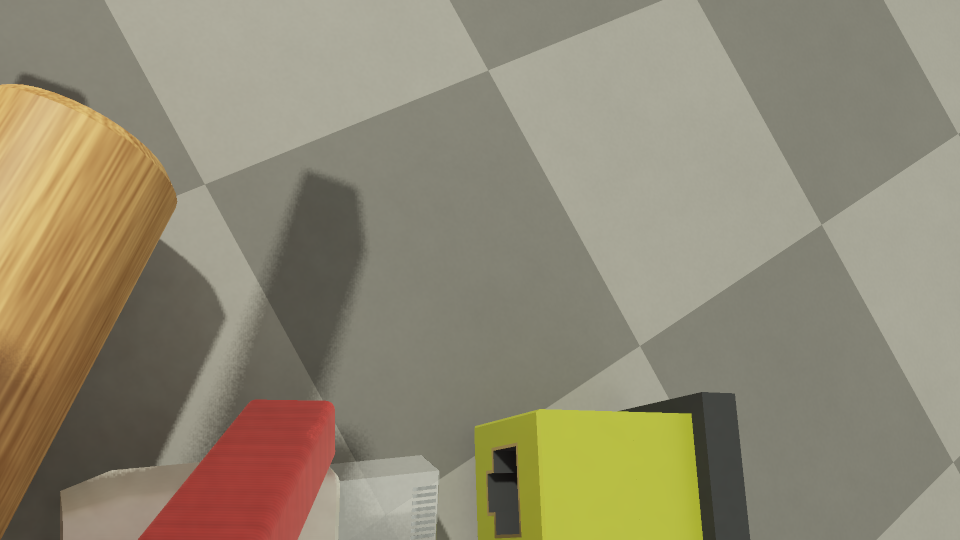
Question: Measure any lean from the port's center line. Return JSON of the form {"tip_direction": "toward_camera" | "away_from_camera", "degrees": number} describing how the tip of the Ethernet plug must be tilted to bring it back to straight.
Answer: {"tip_direction": "away_from_camera", "degrees": 1.7}

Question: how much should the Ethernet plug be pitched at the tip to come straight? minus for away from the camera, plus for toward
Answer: -1.7°

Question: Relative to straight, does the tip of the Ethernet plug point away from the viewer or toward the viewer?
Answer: toward

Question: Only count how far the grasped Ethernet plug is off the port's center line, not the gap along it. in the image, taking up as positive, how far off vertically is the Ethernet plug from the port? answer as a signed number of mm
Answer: -1.4 mm

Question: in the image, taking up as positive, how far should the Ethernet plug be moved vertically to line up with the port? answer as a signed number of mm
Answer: +1.4 mm

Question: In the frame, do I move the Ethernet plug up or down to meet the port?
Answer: up

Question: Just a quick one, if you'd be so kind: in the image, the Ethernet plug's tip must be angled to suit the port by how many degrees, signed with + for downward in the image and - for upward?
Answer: +5.5°

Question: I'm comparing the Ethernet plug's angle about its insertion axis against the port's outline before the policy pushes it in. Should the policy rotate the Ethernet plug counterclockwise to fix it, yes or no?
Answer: Yes.
